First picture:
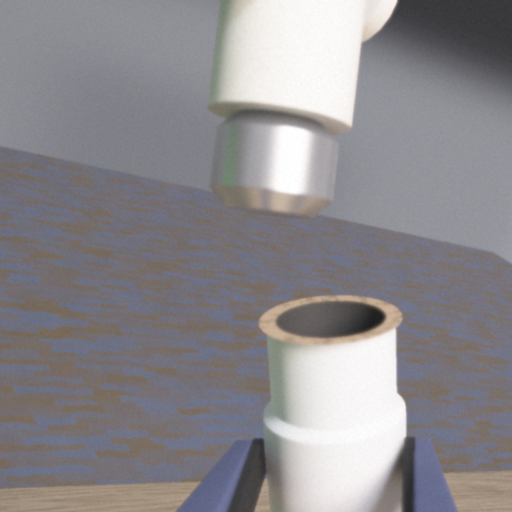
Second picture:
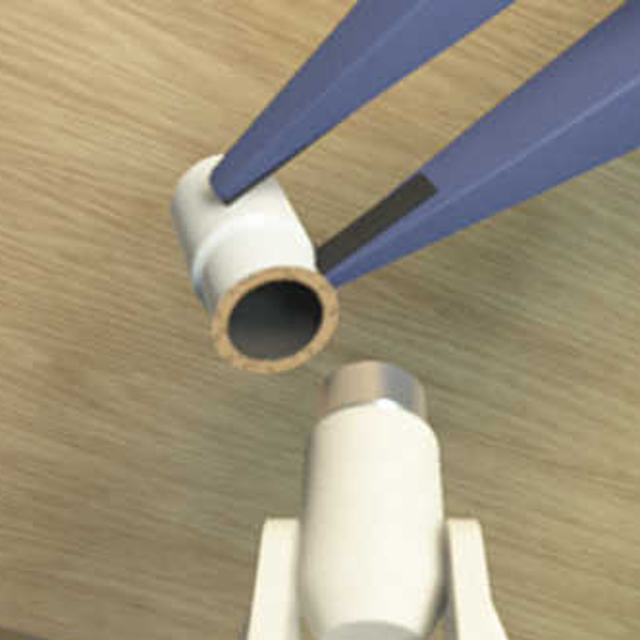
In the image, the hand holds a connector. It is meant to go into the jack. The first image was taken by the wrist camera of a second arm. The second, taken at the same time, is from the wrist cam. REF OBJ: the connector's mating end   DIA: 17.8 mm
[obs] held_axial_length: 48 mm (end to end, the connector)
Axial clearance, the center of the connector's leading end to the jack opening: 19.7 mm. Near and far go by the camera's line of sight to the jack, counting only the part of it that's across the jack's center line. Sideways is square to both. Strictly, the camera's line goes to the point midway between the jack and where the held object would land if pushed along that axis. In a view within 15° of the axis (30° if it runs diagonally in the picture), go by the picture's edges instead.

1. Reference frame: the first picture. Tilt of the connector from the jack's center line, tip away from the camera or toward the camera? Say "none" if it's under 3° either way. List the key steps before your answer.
If it were straight, the connector would be seen about 78° from end-on
It's seen about 94° from end-on
Its rear end leans 94 - 78 = 16° away from the camera, so its tip points toward the camera
=> toward
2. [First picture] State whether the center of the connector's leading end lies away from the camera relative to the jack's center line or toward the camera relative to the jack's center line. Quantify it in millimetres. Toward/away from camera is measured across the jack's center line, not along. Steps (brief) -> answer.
The first picture: tip at [269, 212], jack at [331, 318]
The second picture: tip at [370, 389], jack at [275, 321]
Let g be the gap along the axis, d the offset away from the first picture's camera, and s the offset to the right in the first picture
s ≈ -8.6 mm
In the first picture it looks 15.9 mm out along the axis: 0.94 g + 0.34 d + 0.01 s = 15.9
In the second picture it looks 10.0 mm across the axis (right is positive): -0.93 d - 0.36 s = 10.0
Solving: g = 19.7 mm, d = -7.4 mm
=> toward, 7.4 mm
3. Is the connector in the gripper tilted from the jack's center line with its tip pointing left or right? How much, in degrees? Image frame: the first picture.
left, 9°
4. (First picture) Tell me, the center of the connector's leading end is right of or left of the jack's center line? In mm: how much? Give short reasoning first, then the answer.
Tip at [269, 212], jack at [331, 318]
Gap along the axis ≈ 19.7 mm
Pushed straight in, it lands at [277, 337]
Its miss has a component of 55.0 px left
Scale that way ≈ 6.36 px/mm
Offset = 55.0 / 6.36 = 8.6 mm
=> left, 8.6 mm
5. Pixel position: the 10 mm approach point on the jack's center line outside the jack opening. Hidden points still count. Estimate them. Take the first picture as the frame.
[328, 260]
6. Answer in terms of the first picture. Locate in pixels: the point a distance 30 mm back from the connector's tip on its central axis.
[292, 12]
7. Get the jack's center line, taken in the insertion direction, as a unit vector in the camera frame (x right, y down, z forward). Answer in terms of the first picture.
[0.00, 0.96, 0.28]
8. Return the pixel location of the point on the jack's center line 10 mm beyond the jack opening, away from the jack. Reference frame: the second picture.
[290, 355]
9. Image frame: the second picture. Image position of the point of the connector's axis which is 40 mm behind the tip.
[371, 595]
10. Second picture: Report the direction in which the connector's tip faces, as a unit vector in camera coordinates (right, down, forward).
[0.04, -0.76, 0.65]
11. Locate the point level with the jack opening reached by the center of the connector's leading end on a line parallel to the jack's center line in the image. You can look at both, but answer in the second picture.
[335, 320]
